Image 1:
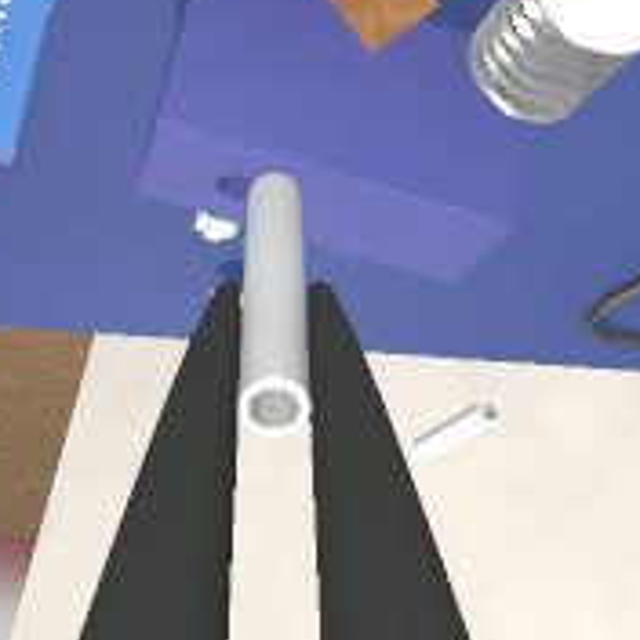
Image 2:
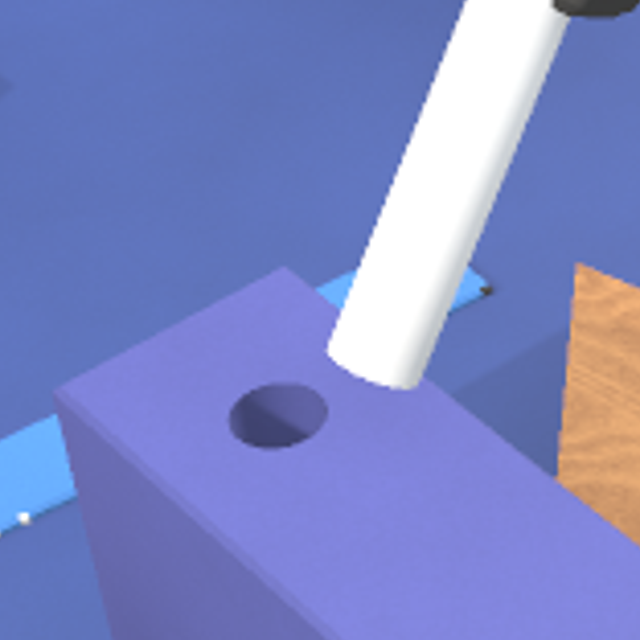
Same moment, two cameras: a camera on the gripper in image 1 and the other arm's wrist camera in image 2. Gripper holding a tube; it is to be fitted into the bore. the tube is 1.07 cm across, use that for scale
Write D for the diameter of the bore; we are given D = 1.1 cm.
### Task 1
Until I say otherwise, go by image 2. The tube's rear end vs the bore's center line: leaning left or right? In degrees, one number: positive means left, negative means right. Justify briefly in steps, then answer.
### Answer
Tip at (373, 365)
30 mm back along its center line: (474, 117)
If it were straight, that would be at (340, 145)
The difference has a component of 140.7 px right
At about 9.56 px/mm, that's 140.7 / 9.56 = 14.7 mm
Its rear end leans asin(14.7 / 30) = 29° that way, so its tip points left
=> -29
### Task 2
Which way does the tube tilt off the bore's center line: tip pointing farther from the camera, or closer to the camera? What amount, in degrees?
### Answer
closer, 20°
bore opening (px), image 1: (241, 188)
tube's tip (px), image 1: (274, 196)
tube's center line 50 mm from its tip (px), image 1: (274, 333)
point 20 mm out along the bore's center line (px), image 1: (223, 271)
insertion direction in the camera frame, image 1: [0.17, -0.86, 0.48]
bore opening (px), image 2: (278, 415)
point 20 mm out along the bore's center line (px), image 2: (252, 274)
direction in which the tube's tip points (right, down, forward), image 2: [-0.39, 0.87, 0.29]
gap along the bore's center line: 5.1 mm
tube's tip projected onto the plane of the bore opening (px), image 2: (378, 400)
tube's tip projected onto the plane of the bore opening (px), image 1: (278, 175)
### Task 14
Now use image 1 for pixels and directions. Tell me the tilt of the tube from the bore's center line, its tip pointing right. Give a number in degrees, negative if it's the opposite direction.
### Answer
-4
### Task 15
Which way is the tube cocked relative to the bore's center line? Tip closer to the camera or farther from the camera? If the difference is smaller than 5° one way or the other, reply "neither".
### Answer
farther
